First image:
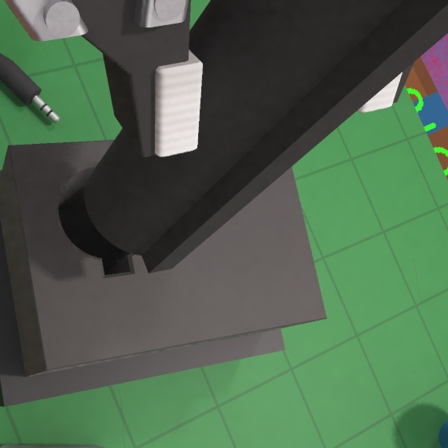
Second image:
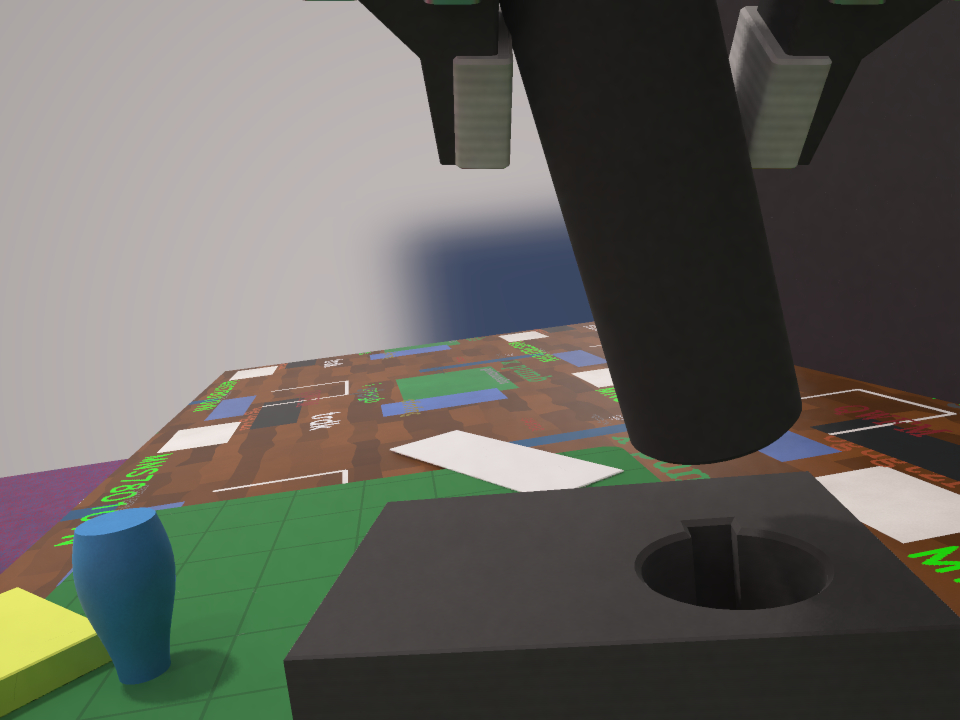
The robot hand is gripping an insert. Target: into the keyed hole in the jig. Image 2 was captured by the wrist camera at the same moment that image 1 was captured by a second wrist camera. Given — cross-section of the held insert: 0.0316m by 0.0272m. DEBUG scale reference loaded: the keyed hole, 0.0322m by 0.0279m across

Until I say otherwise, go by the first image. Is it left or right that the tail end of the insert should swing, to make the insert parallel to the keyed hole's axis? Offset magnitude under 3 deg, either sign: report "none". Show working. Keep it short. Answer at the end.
Leading end at (132, 209)
50 mm back along its center line: (248, 76)
If it were straight, that would be at (217, 123)
The difference has a component of 38.1 px right
At about 5.08 px/mm, that's 38.1 / 5.08 = 7.5 mm
Its tail end leans asin(7.5 / 50) = 9° that way, so its leading end points left
=> Left

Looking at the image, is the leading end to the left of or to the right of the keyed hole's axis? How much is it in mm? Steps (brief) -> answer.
Leading end at (132, 209), keyed hole at (107, 211)
Gap along the axis ≈ 21.3 mm
Pushed straight in, it lands at (110, 231)
Its miss has a component of 4.2 px right
Scale that way ≈ 3.38 px/mm
Offset = 4.2 / 3.38 = 1.2 mm
=> Right, 1.2 mm

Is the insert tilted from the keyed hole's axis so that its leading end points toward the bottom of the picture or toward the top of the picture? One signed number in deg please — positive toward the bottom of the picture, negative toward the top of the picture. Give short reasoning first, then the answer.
Leading end at (132, 209)
50 mm back along its center line: (248, 76)
If it were straight, that would be at (217, 123)
The difference has a component of 58.1 px toward the top of the picture
At about 5.1 px/mm, that's 58.1 / 5.1 = 11.4 mm
Its tail end leans asin(11.4 / 50) = 13° that way, so its leading end points toward the bottom of the picture
=> +13

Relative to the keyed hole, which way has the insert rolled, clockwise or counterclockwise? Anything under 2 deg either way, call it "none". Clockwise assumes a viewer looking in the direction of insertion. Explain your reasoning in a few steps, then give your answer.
Across its leading end, its midline runs from (113, 160) to (153, 260)
Matched to the keyed hole, that would run from (118, 160) to (147, 261)
So it's rolled about 6° counterclockwise
=> Counterclockwise

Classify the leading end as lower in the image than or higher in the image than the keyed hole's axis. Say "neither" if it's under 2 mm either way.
Lower

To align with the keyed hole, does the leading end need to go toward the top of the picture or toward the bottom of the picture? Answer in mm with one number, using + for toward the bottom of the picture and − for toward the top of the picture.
-6.0

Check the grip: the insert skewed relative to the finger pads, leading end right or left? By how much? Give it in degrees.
Left, 19 deg
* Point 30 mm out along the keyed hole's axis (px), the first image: (138, 174)
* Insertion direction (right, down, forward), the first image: [-0.32, 0.18, 0.93]
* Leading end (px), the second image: (713, 423)
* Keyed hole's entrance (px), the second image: (730, 563)
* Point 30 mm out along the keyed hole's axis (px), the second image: (717, 377)
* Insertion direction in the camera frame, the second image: [0.11, 0.98, 0.15]
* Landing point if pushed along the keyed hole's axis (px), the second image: (722, 547)
